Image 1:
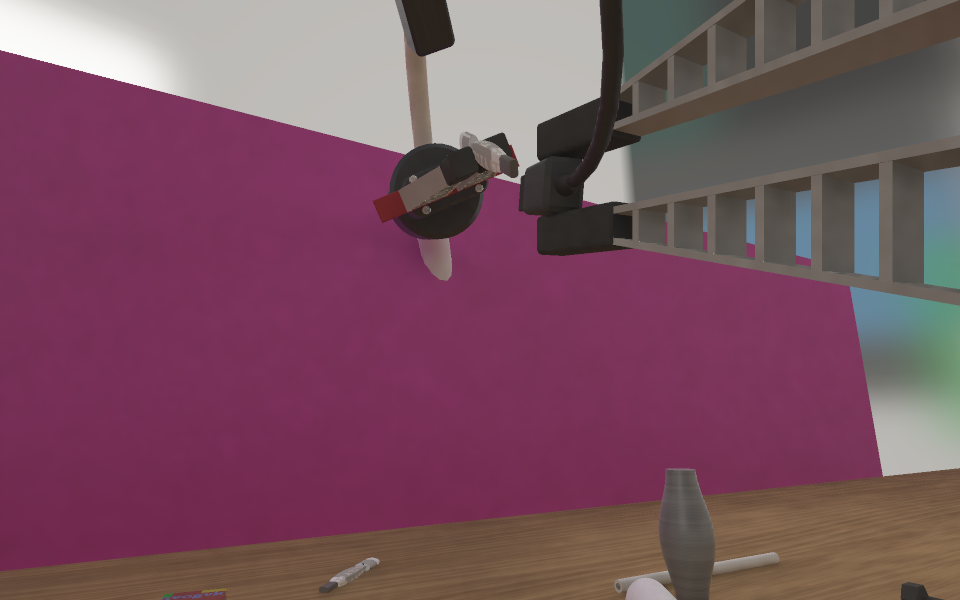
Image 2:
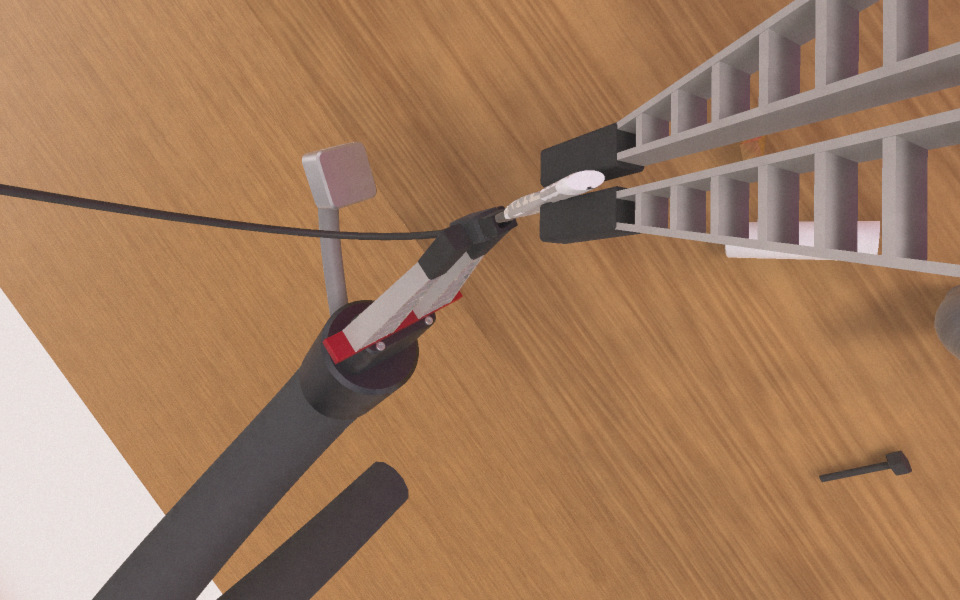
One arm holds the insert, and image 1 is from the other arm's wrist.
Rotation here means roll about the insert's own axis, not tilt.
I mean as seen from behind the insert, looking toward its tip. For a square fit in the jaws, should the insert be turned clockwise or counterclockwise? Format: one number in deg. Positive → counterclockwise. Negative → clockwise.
-12.3

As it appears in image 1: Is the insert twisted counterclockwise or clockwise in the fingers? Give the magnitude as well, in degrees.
Clockwise, 12.3°

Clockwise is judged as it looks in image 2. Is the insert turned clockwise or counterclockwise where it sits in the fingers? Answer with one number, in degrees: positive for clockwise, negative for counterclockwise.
-12.3
